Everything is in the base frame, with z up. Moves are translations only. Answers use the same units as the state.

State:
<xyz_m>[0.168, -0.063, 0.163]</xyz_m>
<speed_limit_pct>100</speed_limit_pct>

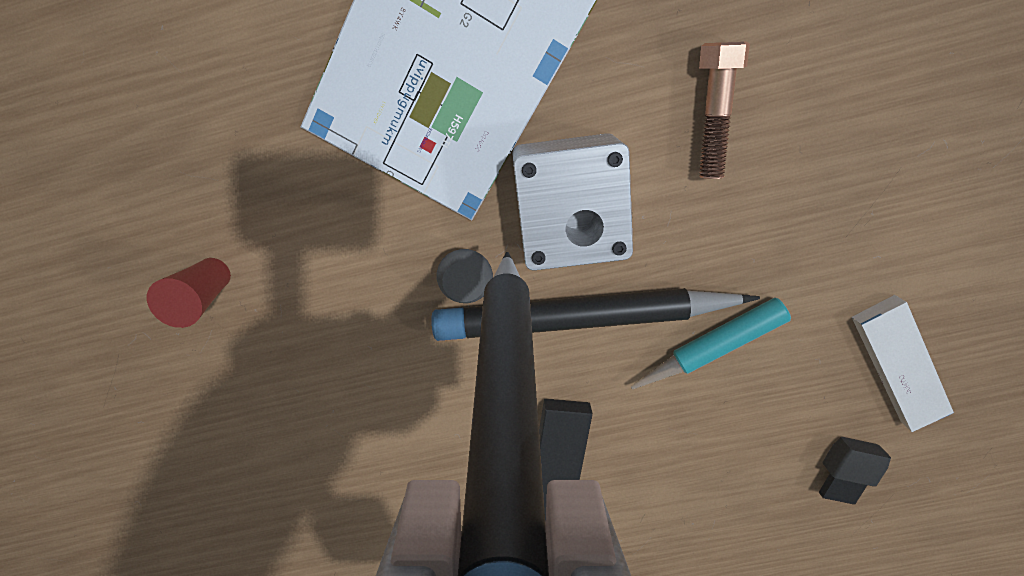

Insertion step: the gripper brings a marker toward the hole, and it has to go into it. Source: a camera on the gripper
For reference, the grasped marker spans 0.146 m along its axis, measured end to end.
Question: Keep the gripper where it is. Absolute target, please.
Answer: [0.168, -0.063, 0.163]
